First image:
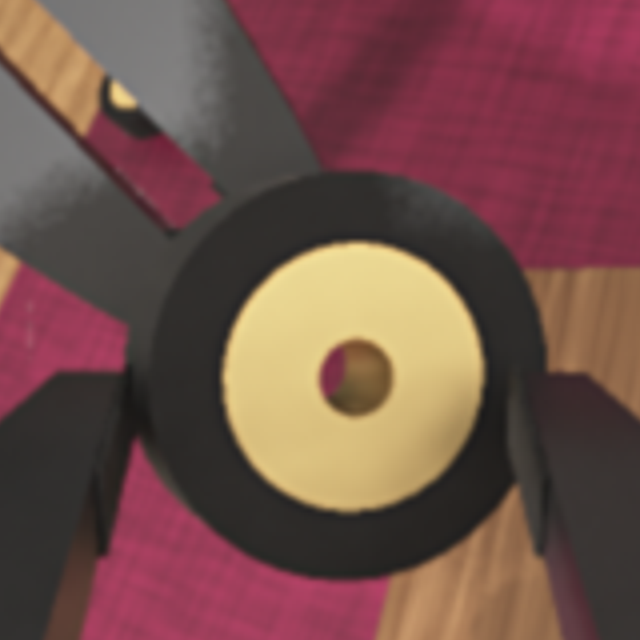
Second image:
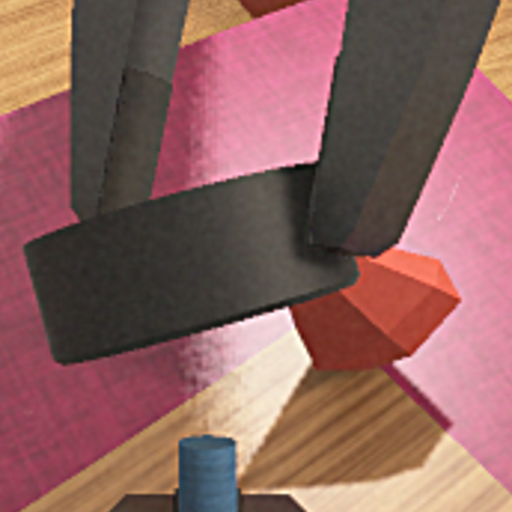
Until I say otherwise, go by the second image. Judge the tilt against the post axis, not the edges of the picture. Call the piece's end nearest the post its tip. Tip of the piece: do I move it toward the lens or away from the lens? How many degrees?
Away from the lens, 7°

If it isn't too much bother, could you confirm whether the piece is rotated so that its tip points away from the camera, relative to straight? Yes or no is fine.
No

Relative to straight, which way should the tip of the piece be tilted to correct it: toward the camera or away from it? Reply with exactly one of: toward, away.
away

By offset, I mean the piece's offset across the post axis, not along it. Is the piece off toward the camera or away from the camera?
away from the camera

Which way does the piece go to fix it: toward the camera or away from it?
Toward the camera, 5.7 mm.

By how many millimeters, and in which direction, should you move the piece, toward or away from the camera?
5.7 mm toward the camera

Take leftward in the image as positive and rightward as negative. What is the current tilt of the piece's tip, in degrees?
-16°

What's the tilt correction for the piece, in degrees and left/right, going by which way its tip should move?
16° left
